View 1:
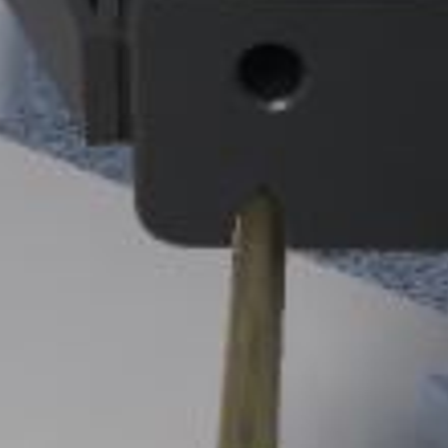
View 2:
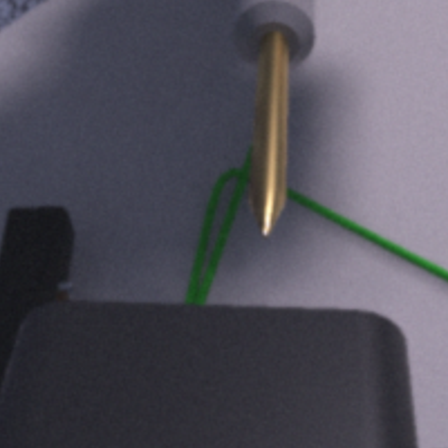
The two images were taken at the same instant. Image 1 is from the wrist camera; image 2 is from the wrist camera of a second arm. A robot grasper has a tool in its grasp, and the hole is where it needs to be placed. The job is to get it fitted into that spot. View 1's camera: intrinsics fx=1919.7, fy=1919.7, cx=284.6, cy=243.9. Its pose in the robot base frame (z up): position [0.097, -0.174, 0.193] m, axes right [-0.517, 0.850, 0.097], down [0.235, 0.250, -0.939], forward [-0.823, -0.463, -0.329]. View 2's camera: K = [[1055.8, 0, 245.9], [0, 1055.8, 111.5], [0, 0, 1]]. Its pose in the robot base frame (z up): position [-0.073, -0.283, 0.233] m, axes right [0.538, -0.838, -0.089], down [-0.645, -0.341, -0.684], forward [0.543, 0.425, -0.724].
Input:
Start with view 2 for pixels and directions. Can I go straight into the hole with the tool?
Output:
Yes. It's lined up and straight, so push it straight in.
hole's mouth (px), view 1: (271, 76)
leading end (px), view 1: (263, 187)
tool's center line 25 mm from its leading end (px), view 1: (251, 383)
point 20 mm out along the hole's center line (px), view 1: (263, 198)
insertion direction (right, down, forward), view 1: [0.02, -0.53, 0.85]
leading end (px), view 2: (265, 236)
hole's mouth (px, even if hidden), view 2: (258, 378)
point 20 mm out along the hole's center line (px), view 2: (265, 225)
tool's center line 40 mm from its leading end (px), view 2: (274, 35)
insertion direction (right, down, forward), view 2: [-0.04, 0.56, -0.83]
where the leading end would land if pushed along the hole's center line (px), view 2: (258, 378)
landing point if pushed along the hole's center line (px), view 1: (271, 76)
